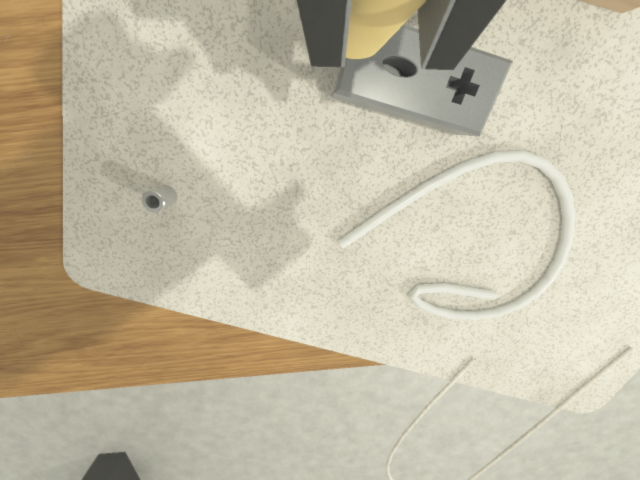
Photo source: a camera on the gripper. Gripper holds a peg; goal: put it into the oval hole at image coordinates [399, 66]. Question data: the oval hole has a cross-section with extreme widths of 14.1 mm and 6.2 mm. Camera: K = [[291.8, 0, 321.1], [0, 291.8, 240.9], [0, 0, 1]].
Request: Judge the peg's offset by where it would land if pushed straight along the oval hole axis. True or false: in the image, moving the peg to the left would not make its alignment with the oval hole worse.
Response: False
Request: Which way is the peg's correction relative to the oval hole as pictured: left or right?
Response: Right
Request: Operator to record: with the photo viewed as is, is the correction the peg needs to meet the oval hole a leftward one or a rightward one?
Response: Rightward
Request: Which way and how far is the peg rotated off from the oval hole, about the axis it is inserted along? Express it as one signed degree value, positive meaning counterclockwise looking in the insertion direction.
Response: +13.6°
